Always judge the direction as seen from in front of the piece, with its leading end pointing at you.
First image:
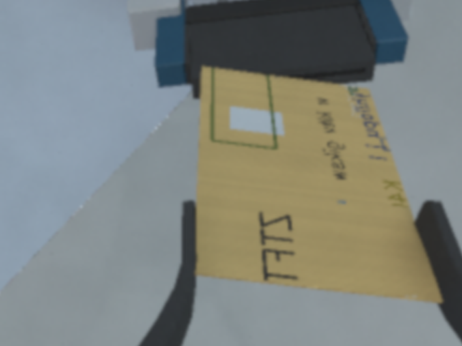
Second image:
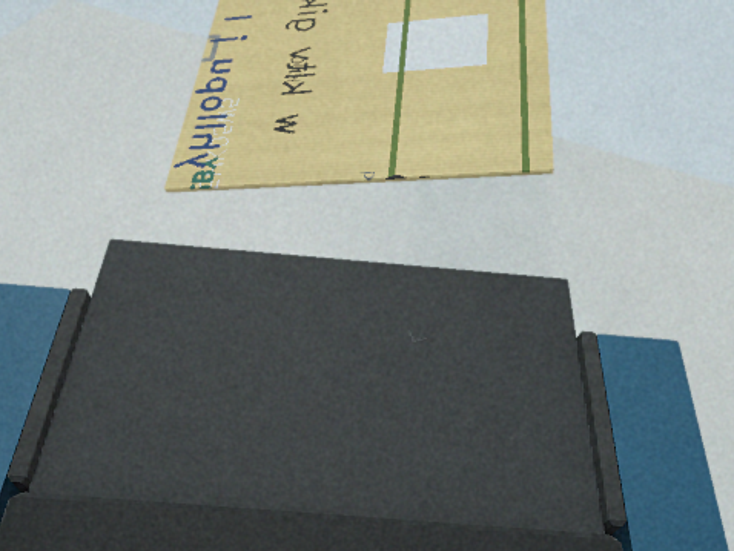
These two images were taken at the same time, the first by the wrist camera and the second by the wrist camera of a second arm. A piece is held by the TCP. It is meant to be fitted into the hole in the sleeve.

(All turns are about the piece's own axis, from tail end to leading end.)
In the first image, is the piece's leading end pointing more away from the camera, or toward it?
away

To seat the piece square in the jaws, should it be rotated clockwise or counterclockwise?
clockwise
